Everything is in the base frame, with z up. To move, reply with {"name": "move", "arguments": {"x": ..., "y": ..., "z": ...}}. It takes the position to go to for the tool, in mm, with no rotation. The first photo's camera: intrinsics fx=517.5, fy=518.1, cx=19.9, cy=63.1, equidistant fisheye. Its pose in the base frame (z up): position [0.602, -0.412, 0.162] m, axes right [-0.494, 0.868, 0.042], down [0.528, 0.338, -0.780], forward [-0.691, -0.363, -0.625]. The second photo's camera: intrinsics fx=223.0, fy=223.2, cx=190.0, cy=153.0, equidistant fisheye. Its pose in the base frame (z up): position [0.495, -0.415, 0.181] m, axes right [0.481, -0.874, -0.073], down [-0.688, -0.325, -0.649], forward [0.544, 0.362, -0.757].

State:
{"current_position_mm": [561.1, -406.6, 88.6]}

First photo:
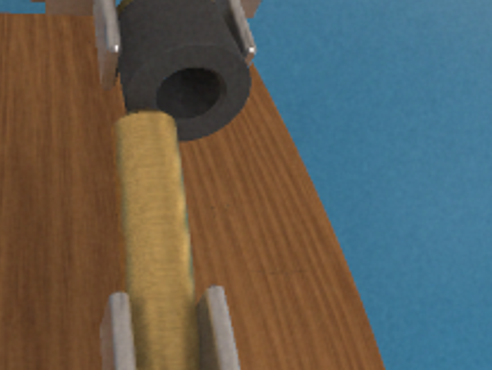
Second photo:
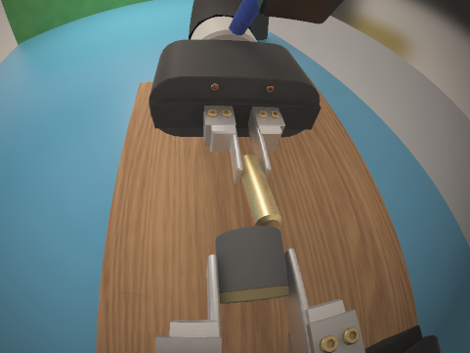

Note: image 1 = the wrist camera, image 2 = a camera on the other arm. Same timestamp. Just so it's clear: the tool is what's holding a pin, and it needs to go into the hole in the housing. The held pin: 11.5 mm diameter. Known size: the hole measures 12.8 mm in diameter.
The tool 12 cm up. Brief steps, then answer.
Now at [561.1, -406.6, 88.6]
Move by [0.0, 0.0, 120.0]
x: 561.1 + 0.0 = 561.1
y: -406.6 + 0.0 = -406.6
z: 88.6 + 120.0 = 208.6
=> {"name": "move", "arguments": {"x": 561.1, "y": -406.6, "z": 208.6}}
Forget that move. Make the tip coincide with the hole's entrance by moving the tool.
{"name": "move", "arguments": {"x": 552.9, "y": -400.3, "z": 90.6}}
